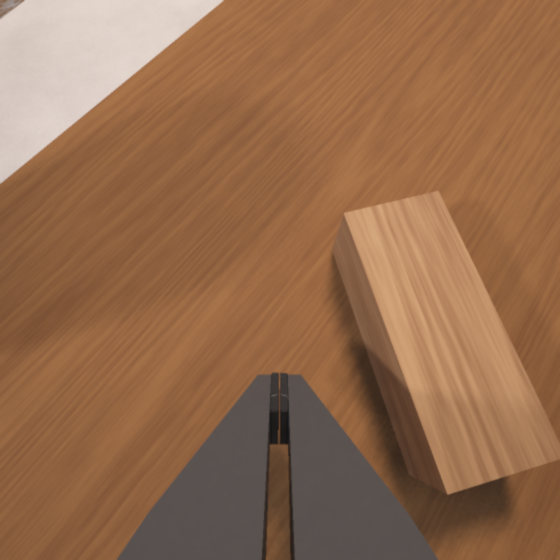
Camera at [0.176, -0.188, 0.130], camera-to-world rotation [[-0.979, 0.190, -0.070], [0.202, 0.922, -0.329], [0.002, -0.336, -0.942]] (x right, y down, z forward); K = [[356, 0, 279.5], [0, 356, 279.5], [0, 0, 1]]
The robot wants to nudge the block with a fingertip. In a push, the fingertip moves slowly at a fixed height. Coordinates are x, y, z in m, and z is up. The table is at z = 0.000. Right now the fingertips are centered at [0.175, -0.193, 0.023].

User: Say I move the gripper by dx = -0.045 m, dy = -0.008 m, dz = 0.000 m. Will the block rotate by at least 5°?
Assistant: No.
